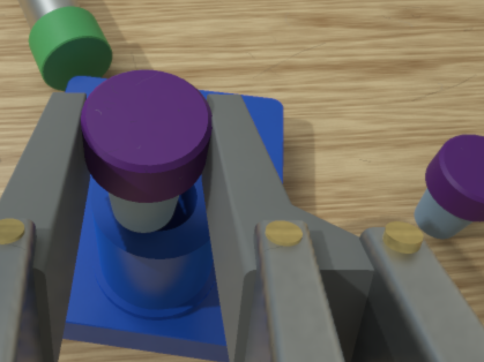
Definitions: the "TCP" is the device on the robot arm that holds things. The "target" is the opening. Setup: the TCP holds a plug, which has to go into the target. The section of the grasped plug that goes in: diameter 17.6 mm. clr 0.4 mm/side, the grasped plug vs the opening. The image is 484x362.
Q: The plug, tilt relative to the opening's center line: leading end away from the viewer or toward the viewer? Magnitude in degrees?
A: 1 deg toward
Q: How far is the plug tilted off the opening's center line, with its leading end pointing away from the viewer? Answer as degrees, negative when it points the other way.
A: -1
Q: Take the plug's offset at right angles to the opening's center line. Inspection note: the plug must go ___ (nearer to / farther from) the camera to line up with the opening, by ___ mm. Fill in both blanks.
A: Farther from, 3.3 mm
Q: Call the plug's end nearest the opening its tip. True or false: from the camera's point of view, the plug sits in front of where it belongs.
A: True
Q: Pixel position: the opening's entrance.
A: (158, 196)
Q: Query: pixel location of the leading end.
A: (143, 204)
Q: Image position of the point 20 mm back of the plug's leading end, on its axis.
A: (145, 155)
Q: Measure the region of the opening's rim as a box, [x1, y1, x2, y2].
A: [120, 163, 197, 231]
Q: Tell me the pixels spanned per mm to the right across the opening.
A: 4.2
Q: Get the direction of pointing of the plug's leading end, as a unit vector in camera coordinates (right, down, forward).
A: [-0.04, 0.59, 0.80]
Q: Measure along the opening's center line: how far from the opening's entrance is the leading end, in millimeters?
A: 1.6 mm
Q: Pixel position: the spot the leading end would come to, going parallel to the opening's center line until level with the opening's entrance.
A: (143, 207)
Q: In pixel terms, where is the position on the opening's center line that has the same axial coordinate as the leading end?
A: (159, 192)
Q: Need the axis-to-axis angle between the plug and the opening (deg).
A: 2
